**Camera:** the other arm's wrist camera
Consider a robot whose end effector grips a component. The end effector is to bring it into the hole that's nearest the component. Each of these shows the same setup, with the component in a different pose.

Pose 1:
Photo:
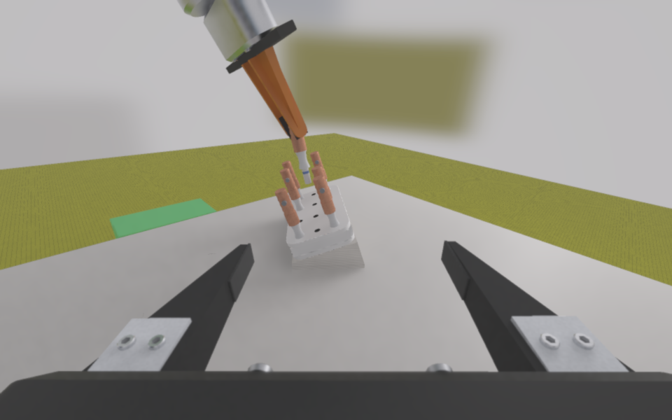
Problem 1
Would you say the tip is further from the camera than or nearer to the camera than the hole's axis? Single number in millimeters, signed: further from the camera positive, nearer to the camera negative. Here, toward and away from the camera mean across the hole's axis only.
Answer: 4.5
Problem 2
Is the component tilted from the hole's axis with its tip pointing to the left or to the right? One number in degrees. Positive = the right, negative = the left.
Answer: -7
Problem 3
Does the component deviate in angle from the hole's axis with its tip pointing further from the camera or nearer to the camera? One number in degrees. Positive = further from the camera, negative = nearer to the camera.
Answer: -3
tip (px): (308, 183)
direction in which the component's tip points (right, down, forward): [0.19, 0.91, 0.38]

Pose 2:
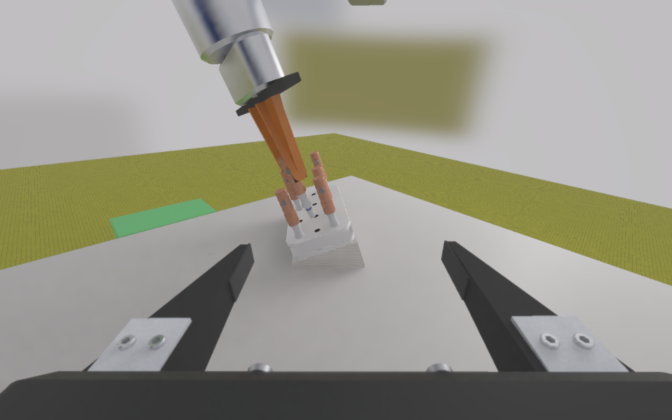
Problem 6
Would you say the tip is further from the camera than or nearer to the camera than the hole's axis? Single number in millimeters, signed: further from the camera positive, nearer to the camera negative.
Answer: 1.5
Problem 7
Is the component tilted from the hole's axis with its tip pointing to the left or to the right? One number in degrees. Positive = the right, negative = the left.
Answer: 4
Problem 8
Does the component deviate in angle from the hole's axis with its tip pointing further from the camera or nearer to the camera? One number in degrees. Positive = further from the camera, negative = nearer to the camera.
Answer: 9
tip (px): (312, 216)
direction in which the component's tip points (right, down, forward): [0.32, 0.75, 0.58]

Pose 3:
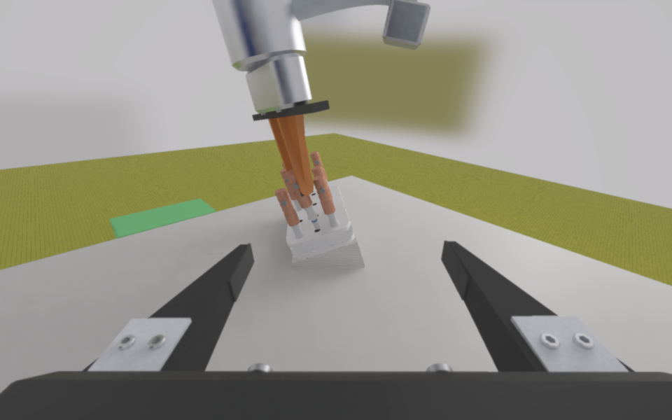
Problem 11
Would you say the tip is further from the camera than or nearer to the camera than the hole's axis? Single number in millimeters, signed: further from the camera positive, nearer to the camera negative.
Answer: 1.8
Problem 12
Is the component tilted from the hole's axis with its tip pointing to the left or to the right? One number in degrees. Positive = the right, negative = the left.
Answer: 4
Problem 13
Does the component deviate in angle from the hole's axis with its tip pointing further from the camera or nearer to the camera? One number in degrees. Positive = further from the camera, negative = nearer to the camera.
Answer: 10
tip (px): (318, 227)
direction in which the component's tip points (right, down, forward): [0.31, 0.75, 0.59]

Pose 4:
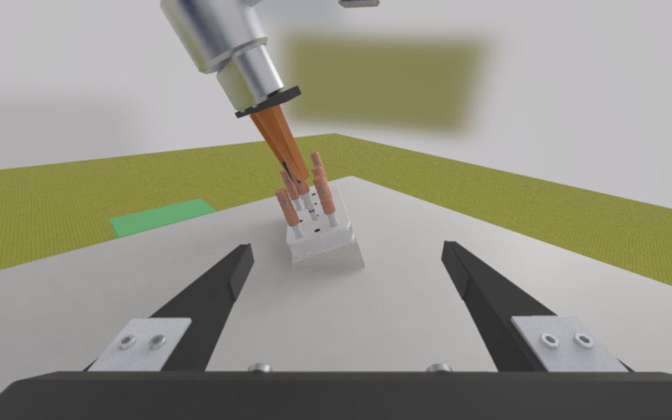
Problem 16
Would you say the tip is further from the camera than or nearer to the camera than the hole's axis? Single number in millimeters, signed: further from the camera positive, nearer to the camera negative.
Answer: 0.9
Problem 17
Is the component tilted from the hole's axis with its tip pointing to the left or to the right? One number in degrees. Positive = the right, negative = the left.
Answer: 1
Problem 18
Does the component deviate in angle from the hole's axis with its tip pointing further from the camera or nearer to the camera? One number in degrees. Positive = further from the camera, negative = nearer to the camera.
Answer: -2
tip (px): (315, 219)
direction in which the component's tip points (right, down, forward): [0.31, 0.86, 0.41]

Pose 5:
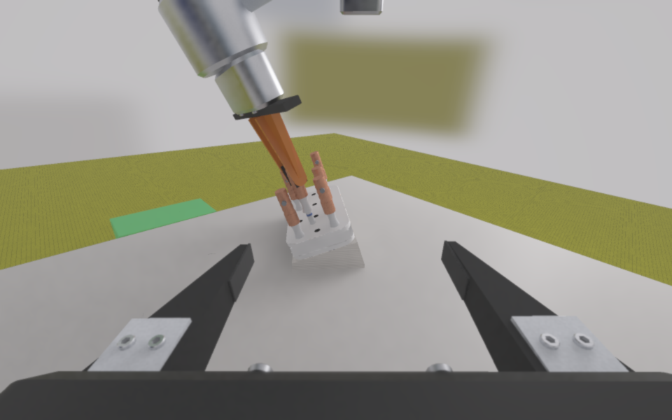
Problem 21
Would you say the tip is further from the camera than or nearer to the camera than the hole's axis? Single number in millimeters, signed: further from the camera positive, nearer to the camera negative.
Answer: 2.0
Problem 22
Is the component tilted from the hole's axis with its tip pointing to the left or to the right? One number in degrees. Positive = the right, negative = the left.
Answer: 0
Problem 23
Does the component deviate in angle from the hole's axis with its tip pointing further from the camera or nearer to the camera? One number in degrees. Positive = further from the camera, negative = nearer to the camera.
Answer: 0
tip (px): (312, 223)
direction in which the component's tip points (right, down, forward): [0.29, 0.85, 0.44]

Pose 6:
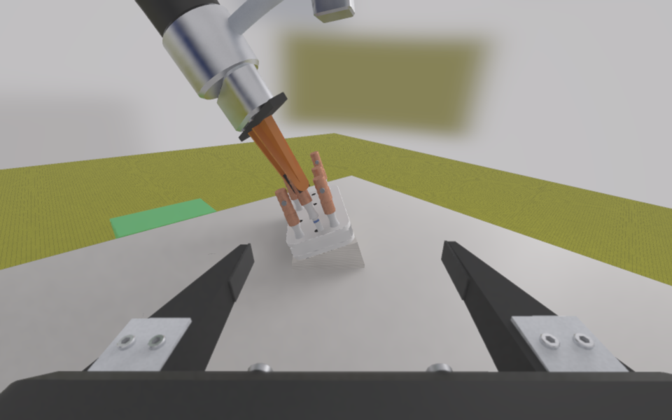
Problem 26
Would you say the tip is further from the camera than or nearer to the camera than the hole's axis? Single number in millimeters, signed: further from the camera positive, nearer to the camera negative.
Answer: -7.6
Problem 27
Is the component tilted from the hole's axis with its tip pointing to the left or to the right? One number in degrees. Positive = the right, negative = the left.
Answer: 6
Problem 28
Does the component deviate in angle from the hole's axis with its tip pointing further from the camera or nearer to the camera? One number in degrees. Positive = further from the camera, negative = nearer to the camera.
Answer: -12
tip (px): (321, 230)
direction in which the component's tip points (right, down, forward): [0.42, 0.87, 0.26]

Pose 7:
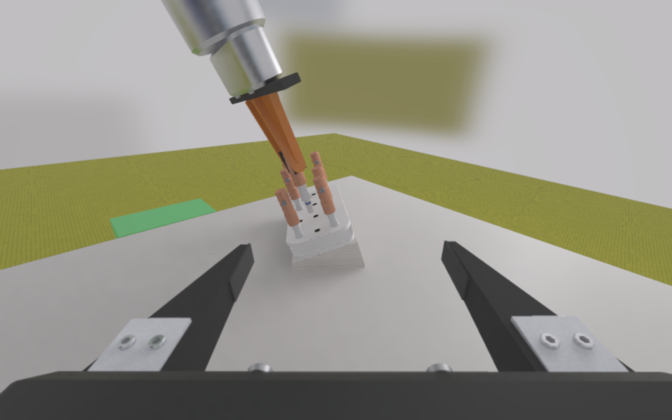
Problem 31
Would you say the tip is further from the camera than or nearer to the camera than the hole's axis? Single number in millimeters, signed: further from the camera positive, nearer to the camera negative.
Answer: -0.5
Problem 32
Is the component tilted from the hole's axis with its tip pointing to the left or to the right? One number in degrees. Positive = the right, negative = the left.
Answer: 0
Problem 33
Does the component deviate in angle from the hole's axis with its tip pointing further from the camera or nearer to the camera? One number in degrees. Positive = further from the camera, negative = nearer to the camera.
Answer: 1
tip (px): (311, 212)
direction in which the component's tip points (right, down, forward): [0.28, 0.85, 0.45]
